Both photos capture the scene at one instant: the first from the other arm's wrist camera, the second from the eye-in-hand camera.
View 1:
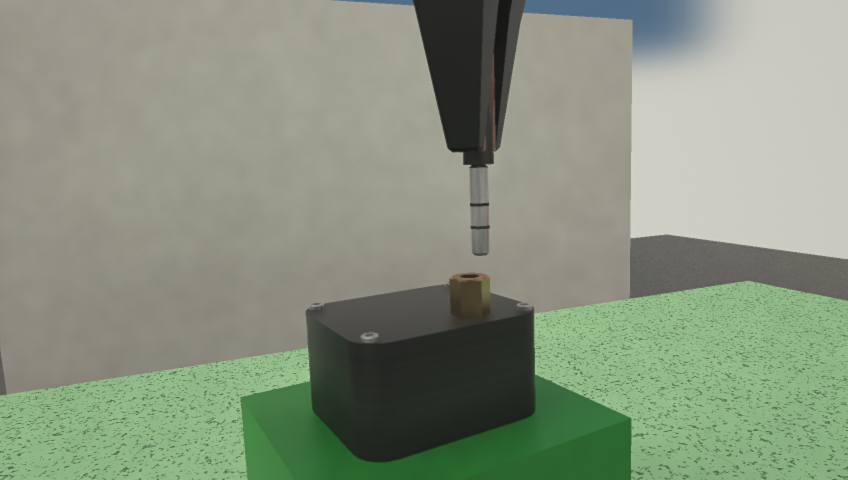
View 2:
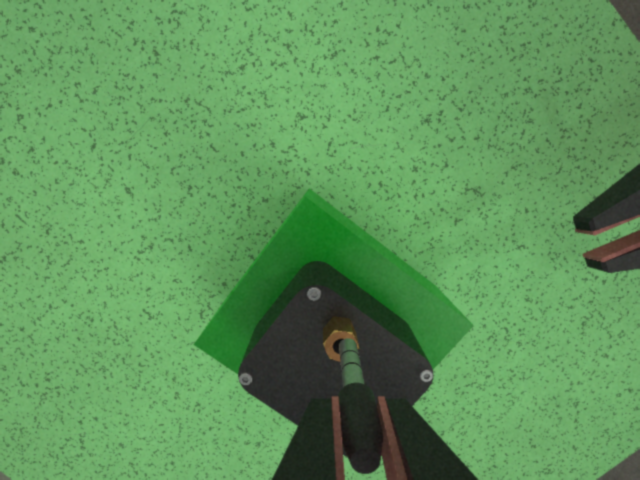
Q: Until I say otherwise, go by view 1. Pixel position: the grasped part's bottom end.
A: (480, 254)

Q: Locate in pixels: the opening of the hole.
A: (469, 276)

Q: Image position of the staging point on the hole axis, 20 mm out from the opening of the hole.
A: (467, 218)

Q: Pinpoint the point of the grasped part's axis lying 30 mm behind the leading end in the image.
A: (478, 164)

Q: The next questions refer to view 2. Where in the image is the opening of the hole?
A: (341, 346)

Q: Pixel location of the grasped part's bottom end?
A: (347, 345)

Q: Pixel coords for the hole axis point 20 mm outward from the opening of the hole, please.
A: (344, 376)

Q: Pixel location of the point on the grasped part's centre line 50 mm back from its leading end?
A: (364, 457)

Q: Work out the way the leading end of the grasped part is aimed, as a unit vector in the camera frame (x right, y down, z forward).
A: [0.00, -0.20, 0.98]

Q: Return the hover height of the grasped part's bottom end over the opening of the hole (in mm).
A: 7.9 mm

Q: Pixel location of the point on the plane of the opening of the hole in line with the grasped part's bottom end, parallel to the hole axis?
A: (346, 334)

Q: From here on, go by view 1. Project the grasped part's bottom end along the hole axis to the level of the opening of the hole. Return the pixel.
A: (481, 277)

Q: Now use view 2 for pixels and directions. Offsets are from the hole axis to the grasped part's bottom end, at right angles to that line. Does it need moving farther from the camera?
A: Yes.

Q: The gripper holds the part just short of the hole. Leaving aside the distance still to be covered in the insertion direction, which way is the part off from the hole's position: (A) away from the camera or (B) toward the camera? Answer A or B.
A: B

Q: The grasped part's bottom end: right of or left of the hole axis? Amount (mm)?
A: right, 2.4 mm

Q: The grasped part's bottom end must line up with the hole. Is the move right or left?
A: left

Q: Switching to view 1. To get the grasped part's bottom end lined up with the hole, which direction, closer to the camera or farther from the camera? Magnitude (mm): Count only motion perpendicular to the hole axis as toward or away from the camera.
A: farther, 3.1 mm

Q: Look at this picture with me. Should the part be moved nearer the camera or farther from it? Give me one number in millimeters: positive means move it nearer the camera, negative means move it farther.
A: -3.1 mm
